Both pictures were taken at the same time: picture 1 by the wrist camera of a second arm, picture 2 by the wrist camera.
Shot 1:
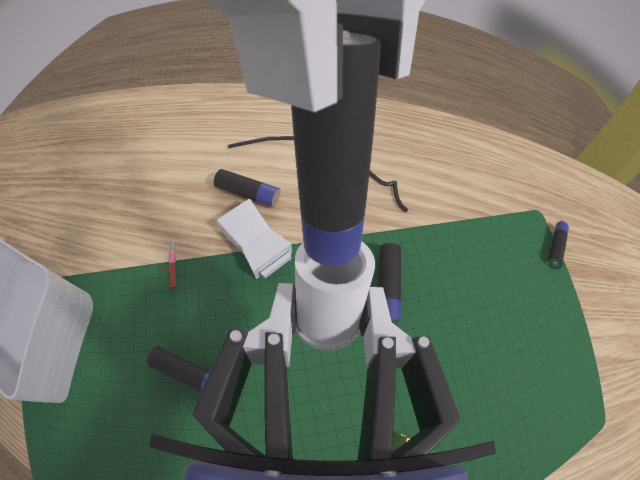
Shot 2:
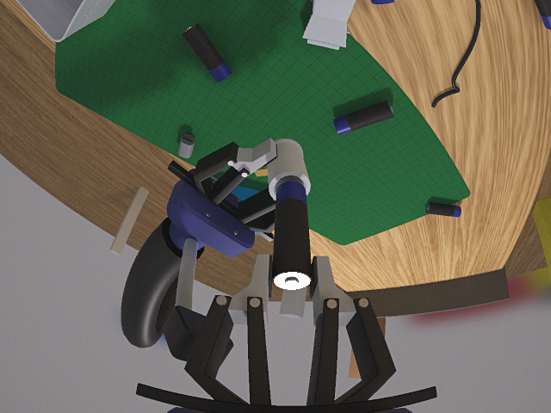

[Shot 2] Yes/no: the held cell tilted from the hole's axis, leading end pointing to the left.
no
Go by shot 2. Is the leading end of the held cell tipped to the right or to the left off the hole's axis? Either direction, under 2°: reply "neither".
right
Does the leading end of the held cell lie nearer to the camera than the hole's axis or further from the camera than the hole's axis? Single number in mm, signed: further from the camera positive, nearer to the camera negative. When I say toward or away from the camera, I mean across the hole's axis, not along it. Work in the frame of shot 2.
-2
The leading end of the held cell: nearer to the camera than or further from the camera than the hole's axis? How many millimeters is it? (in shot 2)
2 mm nearer
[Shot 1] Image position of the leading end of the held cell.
[332, 243]
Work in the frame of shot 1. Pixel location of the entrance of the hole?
[335, 259]
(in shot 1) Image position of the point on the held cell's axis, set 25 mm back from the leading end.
[333, 189]
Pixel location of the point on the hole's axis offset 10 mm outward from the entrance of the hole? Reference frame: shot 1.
[337, 240]
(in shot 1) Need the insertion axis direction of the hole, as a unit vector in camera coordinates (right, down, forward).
[-0.04, 0.72, 0.69]
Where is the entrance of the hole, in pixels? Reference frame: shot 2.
[289, 188]
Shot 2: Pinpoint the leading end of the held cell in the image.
[291, 192]
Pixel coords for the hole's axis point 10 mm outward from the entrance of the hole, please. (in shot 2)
[291, 197]
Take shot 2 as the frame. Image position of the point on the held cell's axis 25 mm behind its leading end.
[291, 218]
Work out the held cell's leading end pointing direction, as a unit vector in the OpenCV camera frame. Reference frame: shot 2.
[0.04, -0.69, 0.72]
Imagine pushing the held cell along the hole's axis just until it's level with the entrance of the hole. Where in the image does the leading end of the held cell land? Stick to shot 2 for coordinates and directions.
[290, 186]
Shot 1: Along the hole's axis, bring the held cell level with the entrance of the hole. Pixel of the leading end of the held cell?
[330, 256]
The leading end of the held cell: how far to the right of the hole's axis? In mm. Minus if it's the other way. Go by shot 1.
-2
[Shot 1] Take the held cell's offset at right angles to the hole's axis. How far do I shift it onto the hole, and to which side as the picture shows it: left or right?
2 mm to the right
